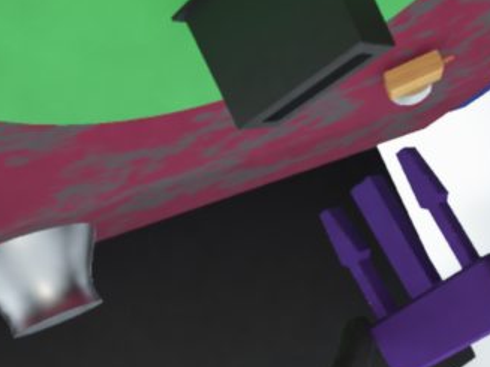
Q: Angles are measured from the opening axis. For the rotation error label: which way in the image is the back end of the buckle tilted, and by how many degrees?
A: Right, 5°
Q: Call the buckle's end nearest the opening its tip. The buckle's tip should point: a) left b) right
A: b
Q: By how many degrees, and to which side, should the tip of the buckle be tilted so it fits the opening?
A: 5° to the right
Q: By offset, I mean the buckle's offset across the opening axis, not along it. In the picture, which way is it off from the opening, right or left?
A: right
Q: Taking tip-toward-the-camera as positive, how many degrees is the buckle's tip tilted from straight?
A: -10 degrees
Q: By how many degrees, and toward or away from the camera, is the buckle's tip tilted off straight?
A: 10 degrees, away from the camera.
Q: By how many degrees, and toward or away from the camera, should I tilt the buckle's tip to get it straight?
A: 10 degrees, toward the camera.
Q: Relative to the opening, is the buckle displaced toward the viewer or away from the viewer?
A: Toward the viewer
